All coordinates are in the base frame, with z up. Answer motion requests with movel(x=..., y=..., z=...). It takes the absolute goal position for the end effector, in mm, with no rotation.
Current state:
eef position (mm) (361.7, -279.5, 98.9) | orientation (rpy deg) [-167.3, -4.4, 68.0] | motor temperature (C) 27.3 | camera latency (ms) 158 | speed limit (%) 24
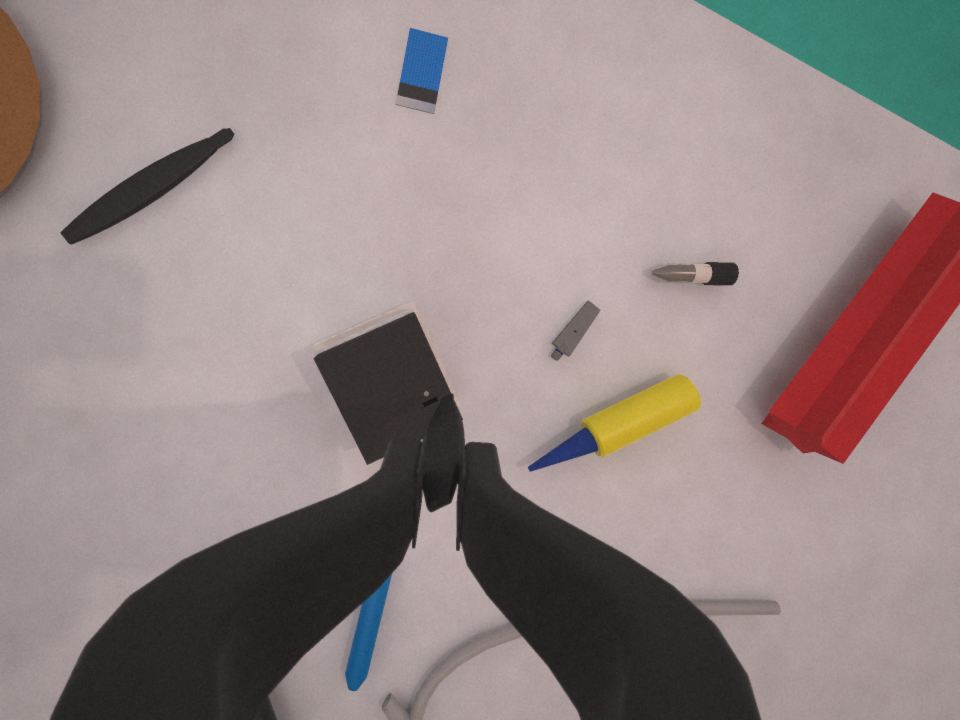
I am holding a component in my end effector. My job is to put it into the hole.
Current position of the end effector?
(361.7, -279.5, 98.9)
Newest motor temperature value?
27.3 C
